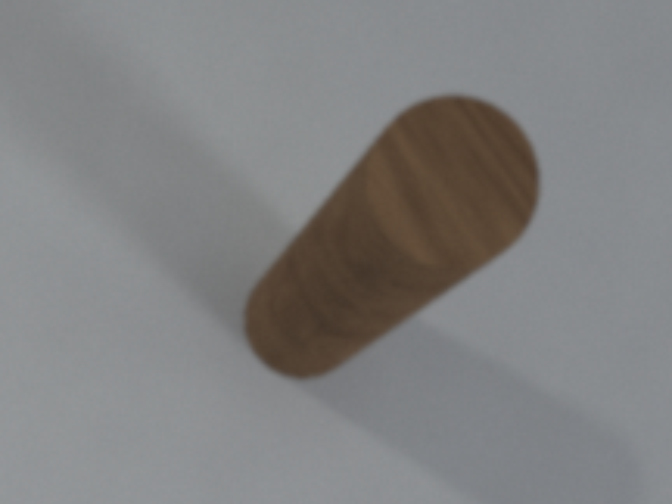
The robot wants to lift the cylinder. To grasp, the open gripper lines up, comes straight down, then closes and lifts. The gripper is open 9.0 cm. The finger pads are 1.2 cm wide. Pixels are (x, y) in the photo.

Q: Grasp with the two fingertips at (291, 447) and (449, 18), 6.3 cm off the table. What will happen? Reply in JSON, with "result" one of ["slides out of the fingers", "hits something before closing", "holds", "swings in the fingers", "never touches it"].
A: {"result": "holds"}
